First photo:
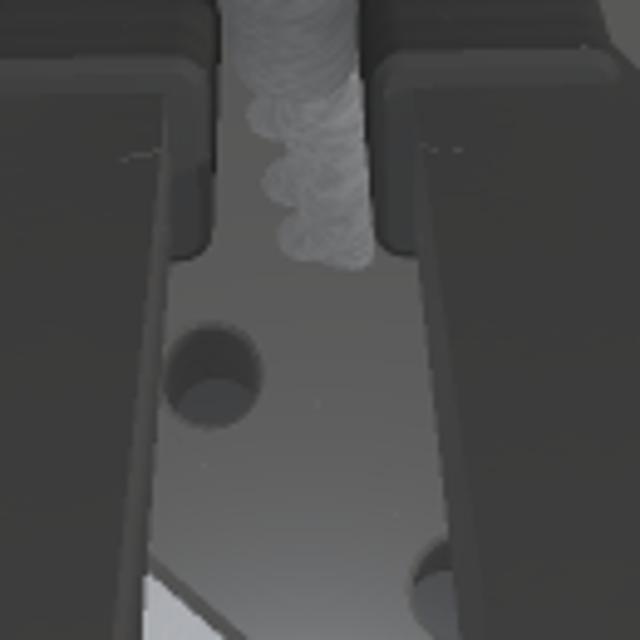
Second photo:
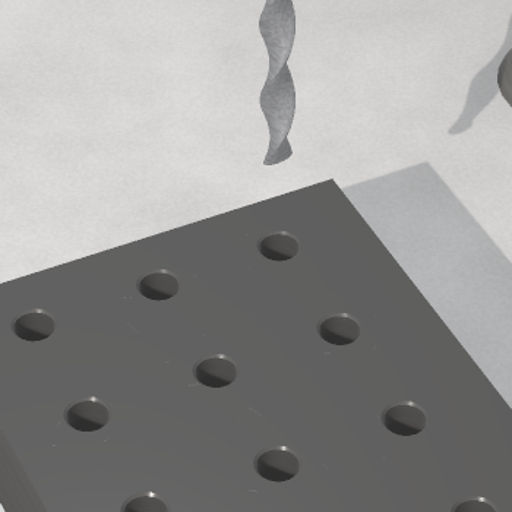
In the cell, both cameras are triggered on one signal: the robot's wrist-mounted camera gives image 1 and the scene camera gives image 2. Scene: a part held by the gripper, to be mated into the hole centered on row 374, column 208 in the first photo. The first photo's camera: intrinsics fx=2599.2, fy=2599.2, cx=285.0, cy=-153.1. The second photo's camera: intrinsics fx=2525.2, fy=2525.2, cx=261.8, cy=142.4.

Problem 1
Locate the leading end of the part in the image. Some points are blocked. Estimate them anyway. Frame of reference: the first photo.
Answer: [327, 240]
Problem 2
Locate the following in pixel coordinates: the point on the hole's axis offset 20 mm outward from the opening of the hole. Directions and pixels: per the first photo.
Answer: [198, 318]
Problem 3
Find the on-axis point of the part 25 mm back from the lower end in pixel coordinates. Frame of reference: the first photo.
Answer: [312, 149]
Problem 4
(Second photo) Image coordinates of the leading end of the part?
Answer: [277, 157]
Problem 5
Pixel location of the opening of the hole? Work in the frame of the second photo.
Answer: [279, 245]
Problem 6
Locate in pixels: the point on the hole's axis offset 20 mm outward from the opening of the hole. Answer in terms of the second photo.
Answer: [280, 162]
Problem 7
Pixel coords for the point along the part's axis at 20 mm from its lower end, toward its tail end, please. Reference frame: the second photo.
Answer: [277, 62]
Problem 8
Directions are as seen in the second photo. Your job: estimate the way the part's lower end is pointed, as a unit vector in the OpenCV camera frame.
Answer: [0.01, 0.80, 0.60]
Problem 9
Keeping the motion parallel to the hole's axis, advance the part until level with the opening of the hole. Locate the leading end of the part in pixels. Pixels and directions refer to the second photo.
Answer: [275, 279]
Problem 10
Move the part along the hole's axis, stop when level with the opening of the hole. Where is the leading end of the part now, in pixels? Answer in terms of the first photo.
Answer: [324, 332]
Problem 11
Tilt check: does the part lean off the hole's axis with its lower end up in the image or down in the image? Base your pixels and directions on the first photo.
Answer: Up
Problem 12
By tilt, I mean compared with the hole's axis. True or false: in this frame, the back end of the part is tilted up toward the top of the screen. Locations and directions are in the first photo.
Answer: False
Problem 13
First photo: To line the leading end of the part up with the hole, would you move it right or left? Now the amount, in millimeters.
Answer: Left, 8.6 mm
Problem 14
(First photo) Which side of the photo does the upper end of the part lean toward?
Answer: The left.
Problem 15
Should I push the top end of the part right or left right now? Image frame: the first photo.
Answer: Right
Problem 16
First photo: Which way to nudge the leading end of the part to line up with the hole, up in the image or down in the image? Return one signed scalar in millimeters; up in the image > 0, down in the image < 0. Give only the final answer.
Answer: -3.1
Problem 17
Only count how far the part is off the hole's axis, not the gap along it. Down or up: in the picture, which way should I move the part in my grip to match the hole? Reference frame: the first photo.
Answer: down
